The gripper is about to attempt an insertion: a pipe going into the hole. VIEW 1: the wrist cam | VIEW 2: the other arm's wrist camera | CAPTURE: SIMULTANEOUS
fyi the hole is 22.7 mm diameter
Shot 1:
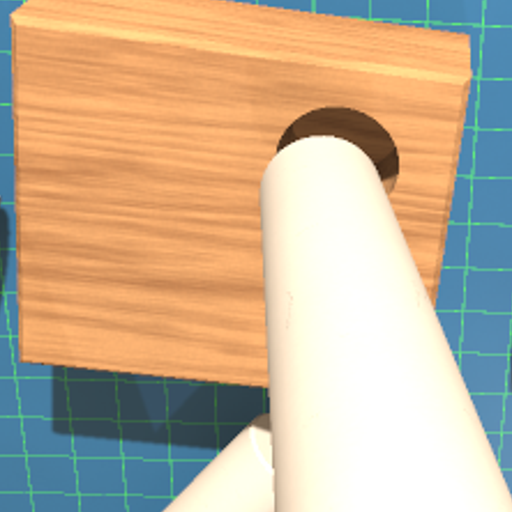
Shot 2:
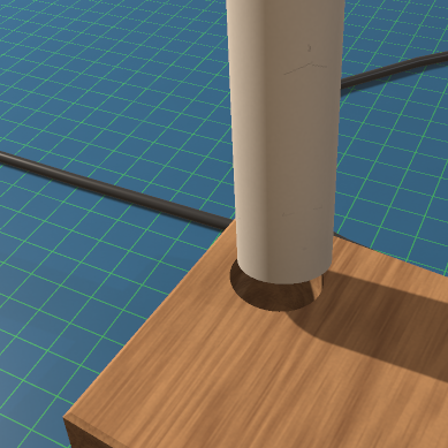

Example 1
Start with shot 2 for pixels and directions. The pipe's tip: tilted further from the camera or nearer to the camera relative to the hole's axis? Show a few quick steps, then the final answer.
If it were straight, the pipe would be seen about 46° from end-on
It's seen about 58° from end-on
Its back end leans 58 - 46 = 12° further from the camera, so its tip points nearer to the camera
Answer: nearer
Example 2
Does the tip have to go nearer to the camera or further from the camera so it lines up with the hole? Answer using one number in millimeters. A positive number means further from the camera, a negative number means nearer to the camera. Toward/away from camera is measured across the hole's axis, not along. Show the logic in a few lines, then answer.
Shot 2: tip at (284, 258), hole at (276, 276)
Shot 1: tip at (321, 194), hole at (337, 163)
Let g be the gap along the axis, d the offset away from shot 2's camera, and s the offset to the right in shot 2
s ≈ 1.3 mm
In shot 2 it looks 4.5 mm out along the axis: 0.7 g + 0.71 d = 4.5
In shot 1 it looks -1.7 mm across the axis (right is positive): 0.89 d + 0.46 s = -1.7
Solving: g = 9.0 mm, d = -2.6 mm
Answer: 2.6
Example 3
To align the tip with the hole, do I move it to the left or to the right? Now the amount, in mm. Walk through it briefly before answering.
Tip at (284, 258), hole at (276, 276)
Gap along the axis ≈ 9.0 mm
Pushed straight in, it lands at (280, 284)
Its miss has a component of 5.5 px to the right
Scale that way ≈ 4.19 px/mm
Offset = 5.5 / 4.19 = 1.3 mm
Answer: left, 1.3 mm
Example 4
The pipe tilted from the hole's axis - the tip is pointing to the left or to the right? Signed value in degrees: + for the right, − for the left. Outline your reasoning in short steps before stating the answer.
Tip at (284, 258)
50 mm back along its center line: (284, 34)
If it were straight, that would be at (308, 55)
The difference has a component of 27.1 px to the left
At about 5.56 px/mm, that's 27.1 / 5.56 = 4.9 mm
Its back end leans asin(4.9 / 50) = 6° that way, so its tip points to the right
Answer: 6
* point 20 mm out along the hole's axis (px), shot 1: (326, 212)
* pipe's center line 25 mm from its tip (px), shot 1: (331, 241)
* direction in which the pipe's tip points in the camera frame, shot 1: [-0.22, -0.28, 0.94]
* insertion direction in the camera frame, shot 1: [-0.04, -0.42, 0.91]
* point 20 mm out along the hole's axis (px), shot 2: (283, 214)
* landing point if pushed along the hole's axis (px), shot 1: (326, 173)
